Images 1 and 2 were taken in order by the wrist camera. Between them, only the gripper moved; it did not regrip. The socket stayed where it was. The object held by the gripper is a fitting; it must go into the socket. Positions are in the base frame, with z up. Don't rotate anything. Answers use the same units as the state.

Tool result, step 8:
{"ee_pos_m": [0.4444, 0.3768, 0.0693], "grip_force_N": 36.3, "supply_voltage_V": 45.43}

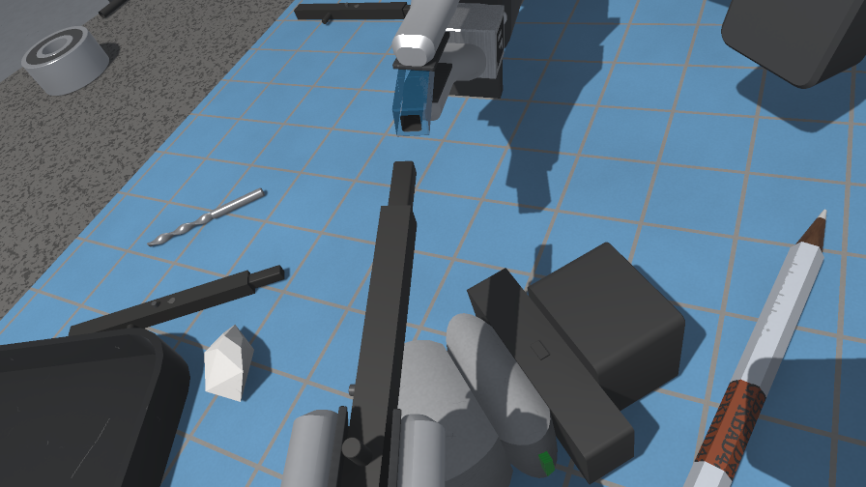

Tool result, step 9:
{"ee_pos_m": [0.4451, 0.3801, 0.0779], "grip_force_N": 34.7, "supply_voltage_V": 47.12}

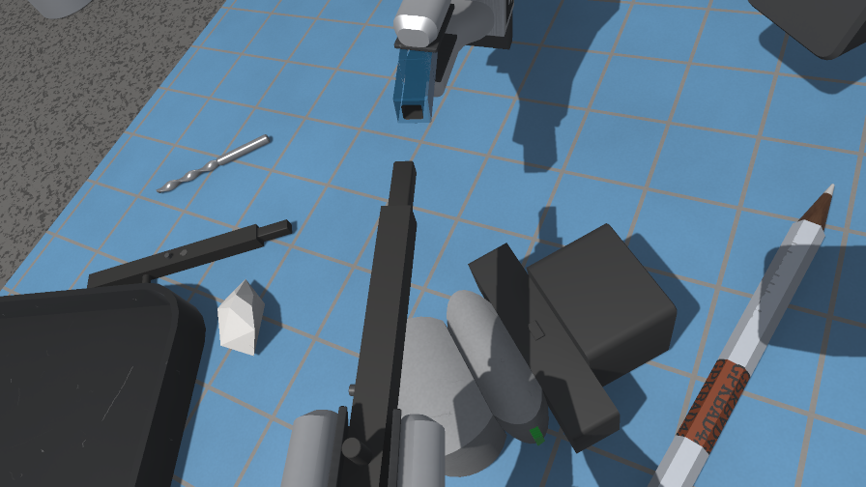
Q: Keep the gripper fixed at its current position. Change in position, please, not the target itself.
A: [0.0000, 0.0000, 0.0000]

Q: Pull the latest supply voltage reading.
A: 47.12 V

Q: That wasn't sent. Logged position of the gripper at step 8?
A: [0.4444, 0.3768, 0.0693]
